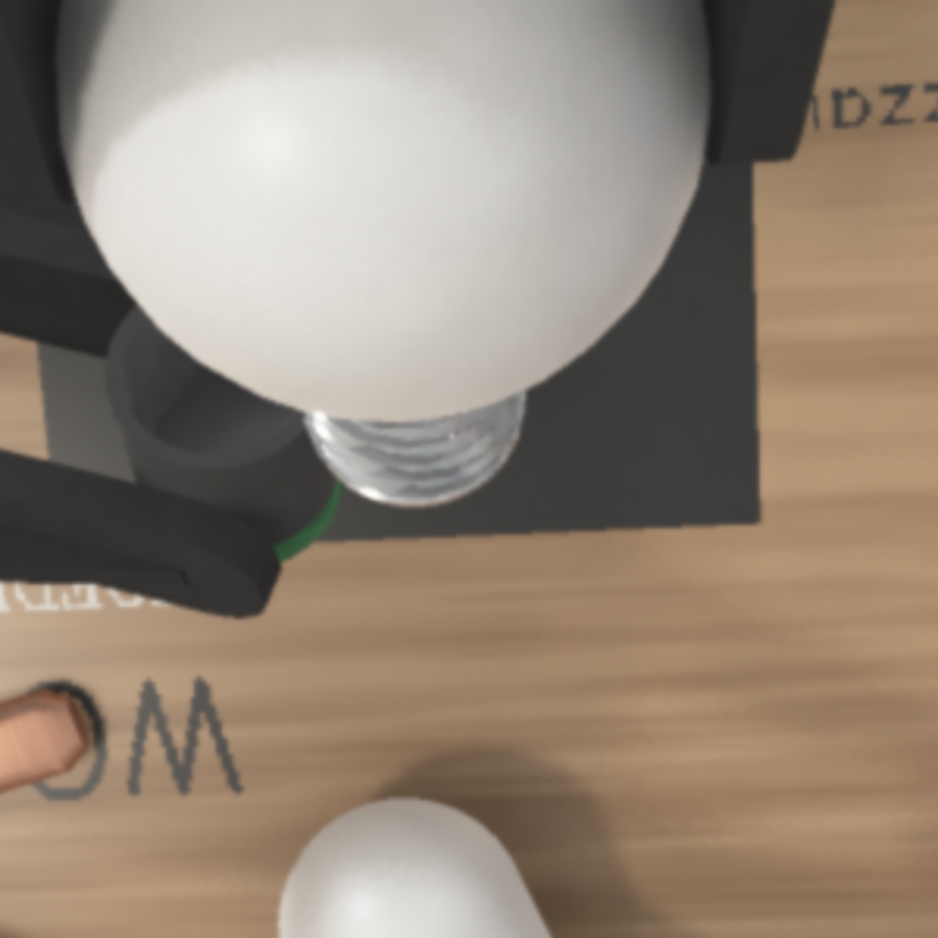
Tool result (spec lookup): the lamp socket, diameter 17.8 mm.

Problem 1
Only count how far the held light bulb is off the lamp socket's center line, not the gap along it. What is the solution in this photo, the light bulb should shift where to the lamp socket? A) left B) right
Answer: A
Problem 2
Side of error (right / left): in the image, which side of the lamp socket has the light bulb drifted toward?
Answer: Right
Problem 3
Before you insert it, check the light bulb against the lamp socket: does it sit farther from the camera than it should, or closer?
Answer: Closer
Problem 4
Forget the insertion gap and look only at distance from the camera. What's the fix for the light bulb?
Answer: Move it away from the camera.
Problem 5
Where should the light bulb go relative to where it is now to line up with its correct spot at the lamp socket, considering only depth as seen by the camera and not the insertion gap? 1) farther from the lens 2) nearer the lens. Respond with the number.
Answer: 1
